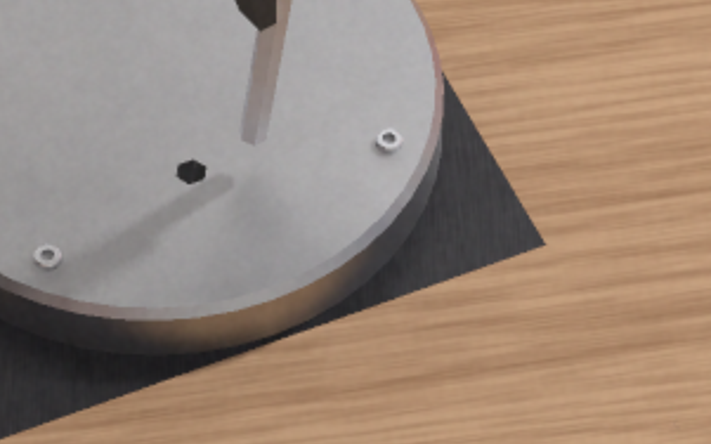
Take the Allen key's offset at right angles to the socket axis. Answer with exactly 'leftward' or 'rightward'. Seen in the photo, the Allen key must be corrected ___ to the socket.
leftward
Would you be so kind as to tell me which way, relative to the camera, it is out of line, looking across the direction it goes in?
Away from the camera
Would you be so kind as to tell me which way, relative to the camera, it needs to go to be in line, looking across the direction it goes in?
Toward the camera
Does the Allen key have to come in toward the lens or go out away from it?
in
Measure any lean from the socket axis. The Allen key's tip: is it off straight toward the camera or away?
Toward, by 3°.
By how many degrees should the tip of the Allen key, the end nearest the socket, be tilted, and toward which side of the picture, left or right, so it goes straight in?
9° to the right
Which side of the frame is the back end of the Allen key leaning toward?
Right
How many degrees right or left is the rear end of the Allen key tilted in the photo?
9° right.
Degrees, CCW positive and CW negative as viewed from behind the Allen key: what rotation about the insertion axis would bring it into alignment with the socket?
-14°
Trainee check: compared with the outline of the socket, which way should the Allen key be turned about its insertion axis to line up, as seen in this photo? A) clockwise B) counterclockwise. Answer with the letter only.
A
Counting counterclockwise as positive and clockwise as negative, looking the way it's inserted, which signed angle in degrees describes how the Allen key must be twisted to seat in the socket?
-14°
